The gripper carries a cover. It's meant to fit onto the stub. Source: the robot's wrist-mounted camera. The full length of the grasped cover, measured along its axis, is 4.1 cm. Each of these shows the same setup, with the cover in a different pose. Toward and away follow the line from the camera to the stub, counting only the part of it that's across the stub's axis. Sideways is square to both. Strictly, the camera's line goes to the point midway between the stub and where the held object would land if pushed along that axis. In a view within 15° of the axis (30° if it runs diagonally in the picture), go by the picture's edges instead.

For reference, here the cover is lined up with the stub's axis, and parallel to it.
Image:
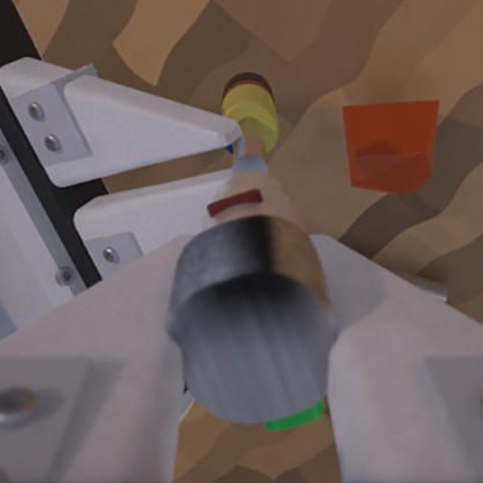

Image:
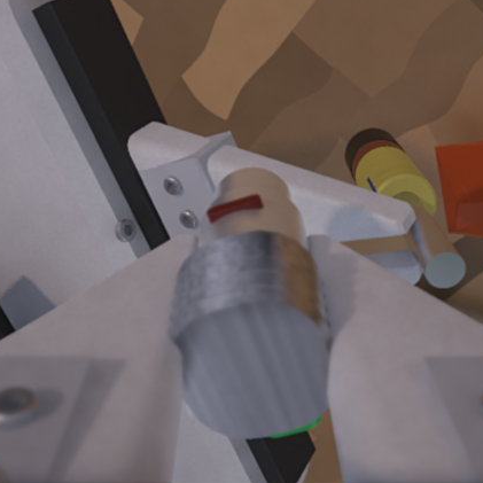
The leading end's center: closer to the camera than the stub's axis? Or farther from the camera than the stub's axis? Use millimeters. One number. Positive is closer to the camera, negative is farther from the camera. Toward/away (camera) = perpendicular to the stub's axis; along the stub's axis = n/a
23.6

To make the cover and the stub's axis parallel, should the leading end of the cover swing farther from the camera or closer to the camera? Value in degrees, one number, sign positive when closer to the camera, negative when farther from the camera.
-5

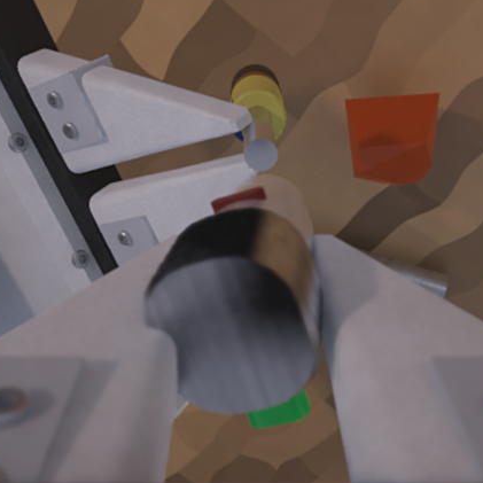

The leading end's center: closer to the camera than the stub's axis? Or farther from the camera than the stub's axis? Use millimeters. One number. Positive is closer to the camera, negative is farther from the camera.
-1.4

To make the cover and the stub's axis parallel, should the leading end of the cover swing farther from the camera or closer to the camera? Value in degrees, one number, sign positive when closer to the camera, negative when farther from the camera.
3

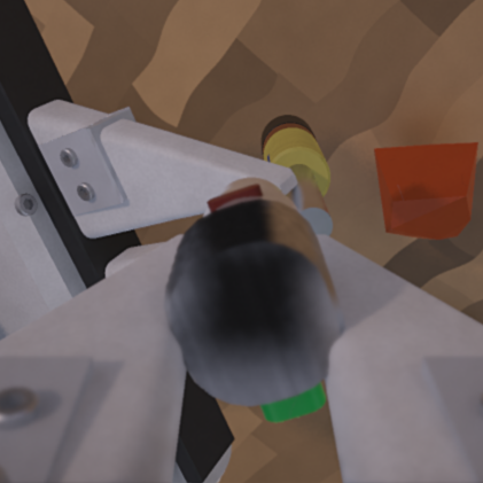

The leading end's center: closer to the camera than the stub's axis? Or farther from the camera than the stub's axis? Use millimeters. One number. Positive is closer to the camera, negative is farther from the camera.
5.3

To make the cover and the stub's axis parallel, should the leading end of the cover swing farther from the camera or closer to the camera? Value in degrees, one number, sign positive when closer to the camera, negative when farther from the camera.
2

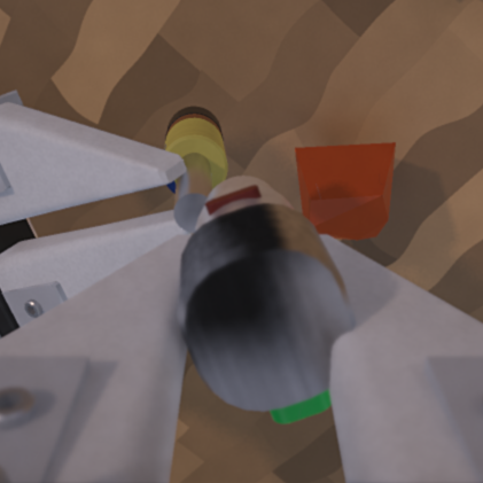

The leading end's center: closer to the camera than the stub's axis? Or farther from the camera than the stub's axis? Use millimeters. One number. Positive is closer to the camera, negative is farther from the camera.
-0.8

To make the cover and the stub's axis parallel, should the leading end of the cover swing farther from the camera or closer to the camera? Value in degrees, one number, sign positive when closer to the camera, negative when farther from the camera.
0

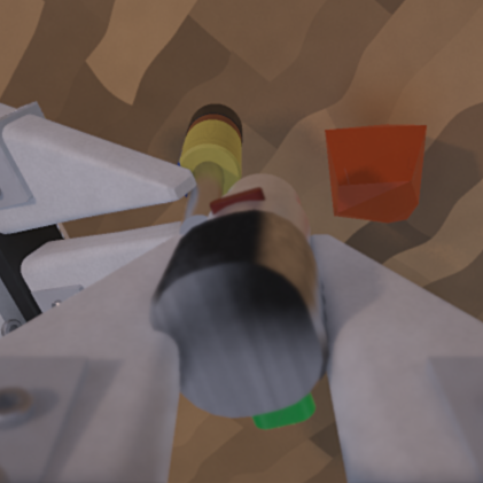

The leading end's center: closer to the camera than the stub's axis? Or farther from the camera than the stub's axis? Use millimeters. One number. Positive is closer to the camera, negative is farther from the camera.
5.4

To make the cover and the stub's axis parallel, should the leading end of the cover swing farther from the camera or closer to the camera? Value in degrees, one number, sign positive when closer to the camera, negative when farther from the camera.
1

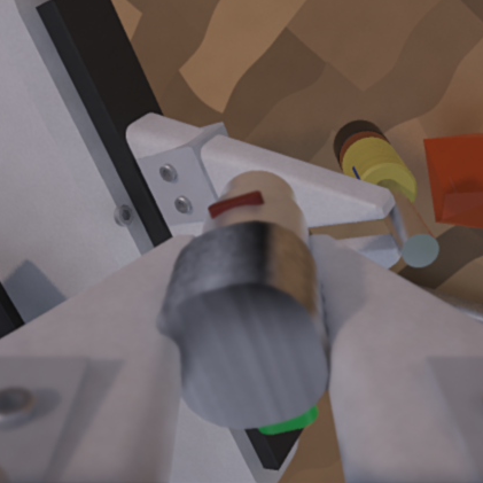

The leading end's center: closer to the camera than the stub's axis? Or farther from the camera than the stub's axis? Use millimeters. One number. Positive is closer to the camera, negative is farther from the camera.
22.0

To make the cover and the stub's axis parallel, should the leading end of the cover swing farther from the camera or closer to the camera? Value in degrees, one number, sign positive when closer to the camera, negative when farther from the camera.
0

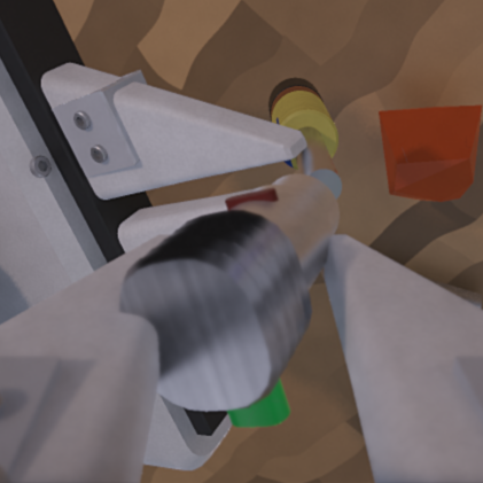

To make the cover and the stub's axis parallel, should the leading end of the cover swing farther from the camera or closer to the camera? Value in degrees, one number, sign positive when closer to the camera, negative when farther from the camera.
7
